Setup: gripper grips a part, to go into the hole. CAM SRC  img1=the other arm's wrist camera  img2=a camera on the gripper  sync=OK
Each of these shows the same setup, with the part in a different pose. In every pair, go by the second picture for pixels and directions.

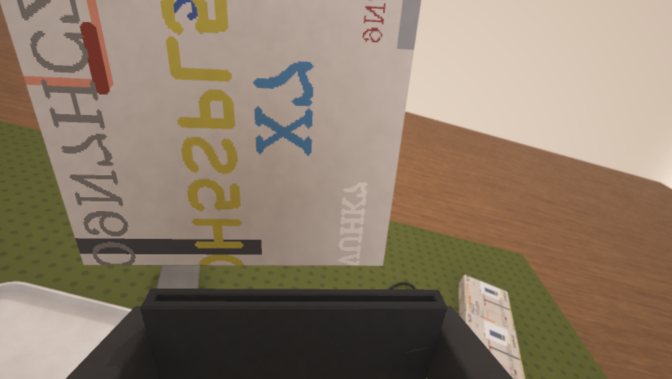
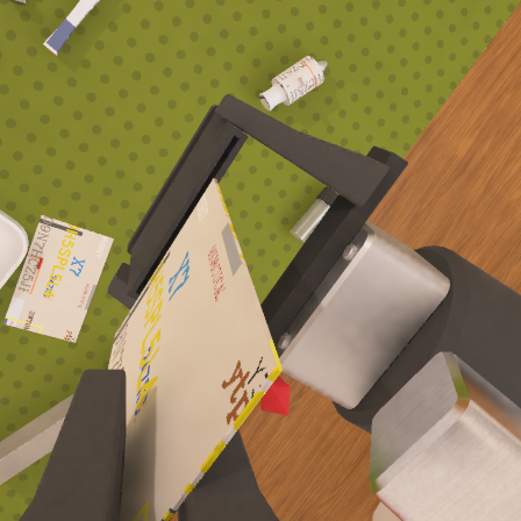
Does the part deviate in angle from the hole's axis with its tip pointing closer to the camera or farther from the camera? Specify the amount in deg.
1° farther
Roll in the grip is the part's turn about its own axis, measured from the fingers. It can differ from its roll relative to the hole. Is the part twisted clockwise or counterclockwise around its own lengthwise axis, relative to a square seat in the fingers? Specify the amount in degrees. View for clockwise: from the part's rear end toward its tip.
29° clockwise
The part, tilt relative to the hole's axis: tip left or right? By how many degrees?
2° right
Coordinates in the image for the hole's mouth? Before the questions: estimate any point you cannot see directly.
(185, 219)

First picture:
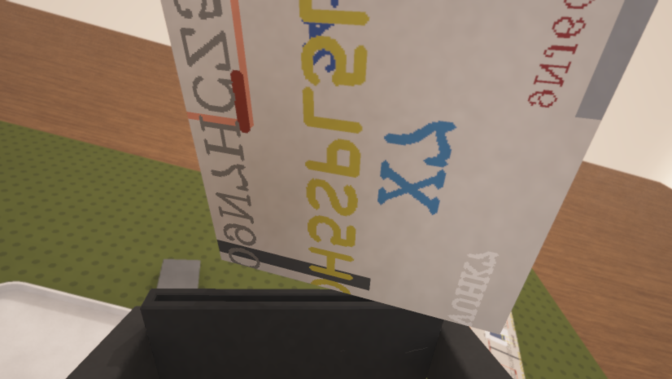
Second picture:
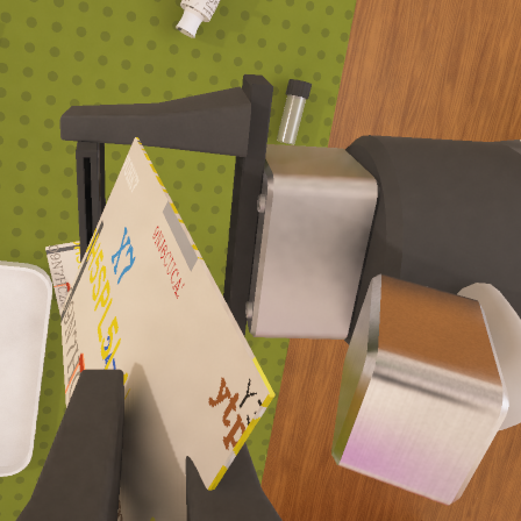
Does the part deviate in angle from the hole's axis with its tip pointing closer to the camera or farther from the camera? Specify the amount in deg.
3° closer
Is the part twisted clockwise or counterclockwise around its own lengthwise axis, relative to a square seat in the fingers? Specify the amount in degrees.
23° clockwise
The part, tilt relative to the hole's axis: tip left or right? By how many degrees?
6° left
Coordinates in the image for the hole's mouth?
(90, 254)

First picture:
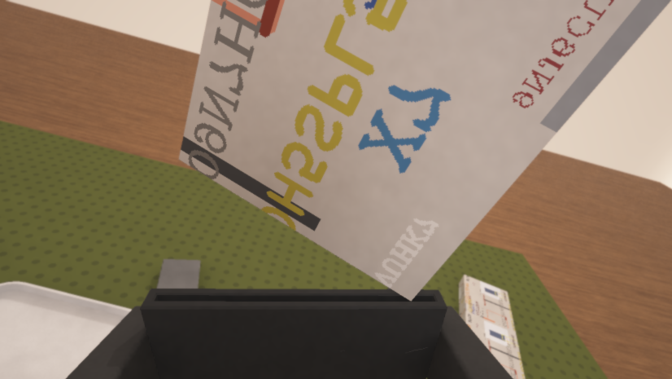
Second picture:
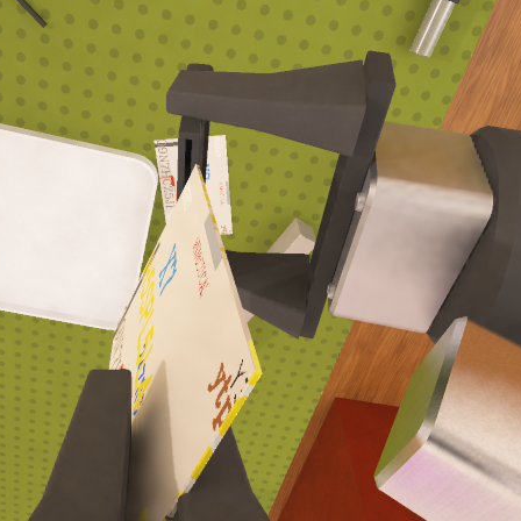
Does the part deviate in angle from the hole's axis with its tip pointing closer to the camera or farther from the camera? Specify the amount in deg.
20° farther
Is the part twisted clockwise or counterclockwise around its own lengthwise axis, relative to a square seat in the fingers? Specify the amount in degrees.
23° clockwise
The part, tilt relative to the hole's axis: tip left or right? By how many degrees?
5° left
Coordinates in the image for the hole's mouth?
(185, 222)

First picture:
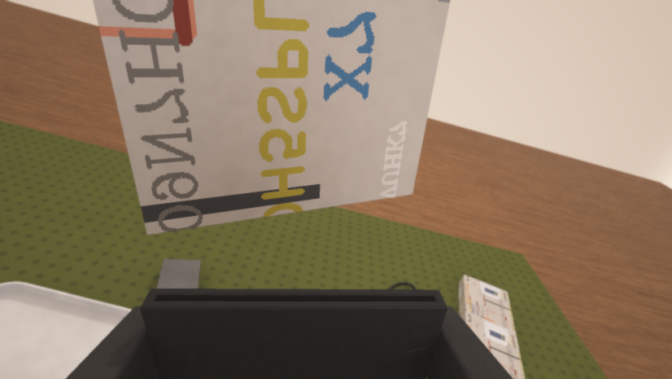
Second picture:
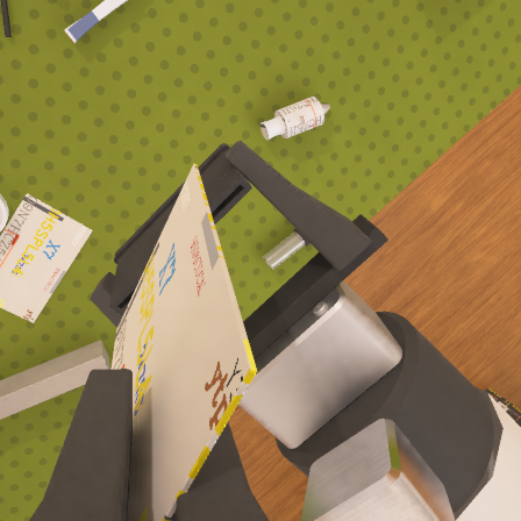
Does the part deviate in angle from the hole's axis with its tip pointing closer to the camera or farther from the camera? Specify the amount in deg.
0°
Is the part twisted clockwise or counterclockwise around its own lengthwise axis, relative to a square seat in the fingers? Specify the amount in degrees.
22° clockwise
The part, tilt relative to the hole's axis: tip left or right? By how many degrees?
0°
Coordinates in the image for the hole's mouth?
(178, 249)
